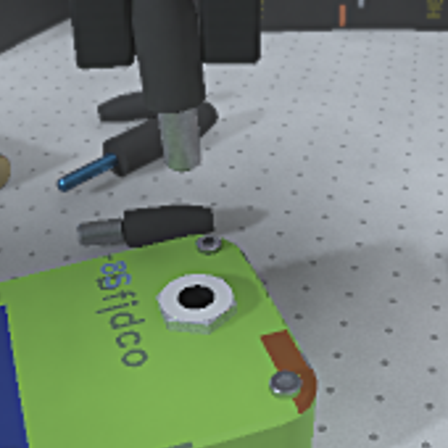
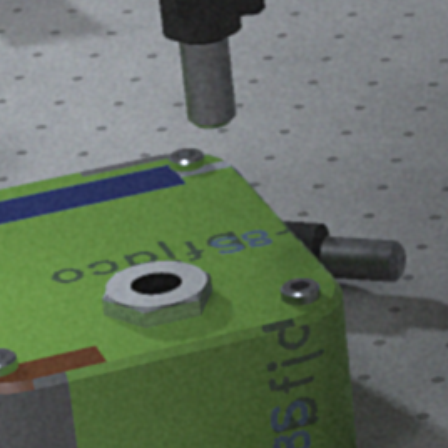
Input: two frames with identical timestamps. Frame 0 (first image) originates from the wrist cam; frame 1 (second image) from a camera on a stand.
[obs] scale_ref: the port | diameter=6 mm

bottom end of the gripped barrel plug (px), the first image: (184, 165)
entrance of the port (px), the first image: (196, 297)
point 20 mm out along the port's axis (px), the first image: (186, 188)
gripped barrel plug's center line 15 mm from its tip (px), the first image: (171, 74)
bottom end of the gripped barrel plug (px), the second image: (212, 122)
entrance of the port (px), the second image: (156, 283)
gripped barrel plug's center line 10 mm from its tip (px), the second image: (203, 38)
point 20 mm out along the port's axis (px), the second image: (137, 122)
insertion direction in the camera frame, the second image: [0.05, 0.89, 0.45]
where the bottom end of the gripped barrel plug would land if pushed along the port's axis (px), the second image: (229, 274)
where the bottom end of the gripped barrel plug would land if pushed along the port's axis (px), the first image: (192, 265)
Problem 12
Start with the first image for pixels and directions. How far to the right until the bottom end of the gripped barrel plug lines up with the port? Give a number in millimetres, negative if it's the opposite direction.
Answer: +0.1
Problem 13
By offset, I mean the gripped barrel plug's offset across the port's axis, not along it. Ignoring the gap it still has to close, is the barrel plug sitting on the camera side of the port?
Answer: No
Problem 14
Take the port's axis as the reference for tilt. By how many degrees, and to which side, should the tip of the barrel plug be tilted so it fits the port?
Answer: 2° to the left
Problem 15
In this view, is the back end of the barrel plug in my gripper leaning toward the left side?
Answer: Yes
